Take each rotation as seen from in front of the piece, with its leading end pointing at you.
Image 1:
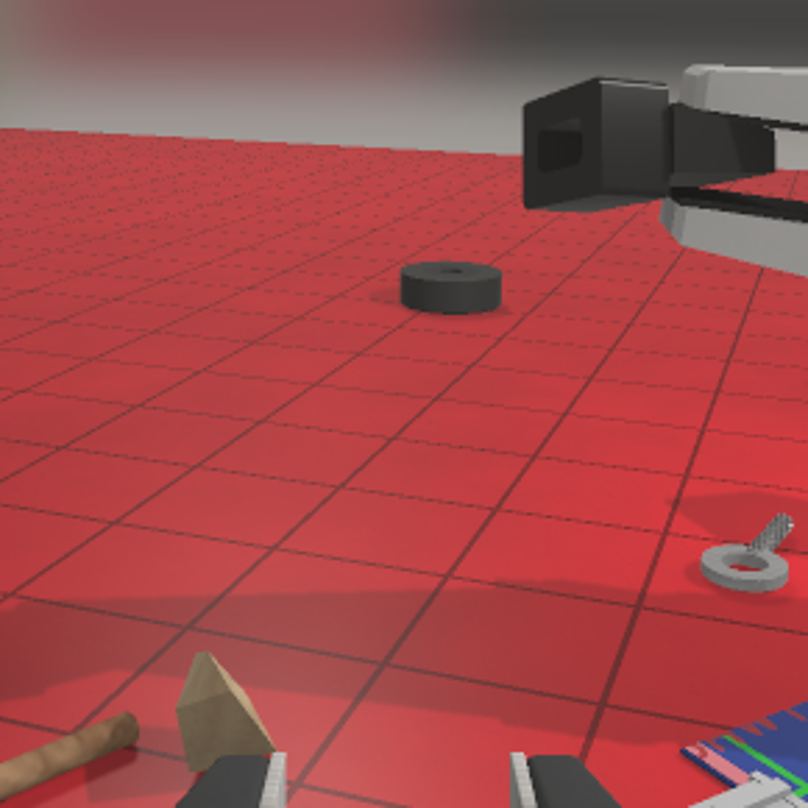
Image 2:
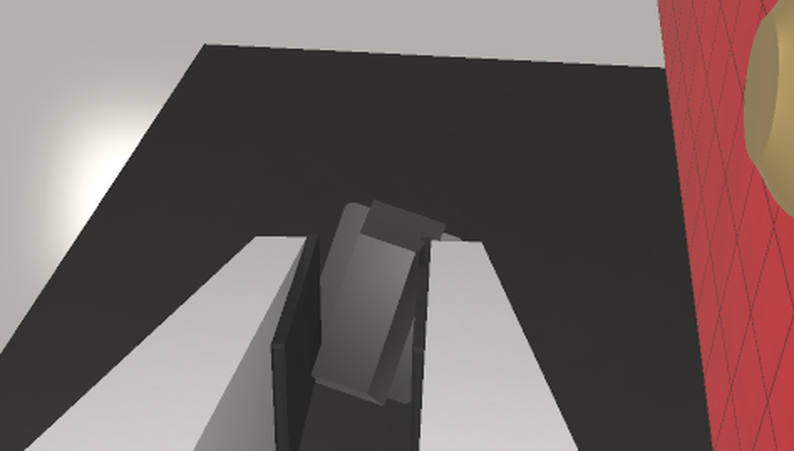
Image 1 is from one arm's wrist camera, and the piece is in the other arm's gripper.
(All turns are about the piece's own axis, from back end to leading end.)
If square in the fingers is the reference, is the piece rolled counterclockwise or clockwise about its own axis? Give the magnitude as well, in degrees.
17 degrees counterclockwise
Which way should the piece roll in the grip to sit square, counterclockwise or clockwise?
clockwise
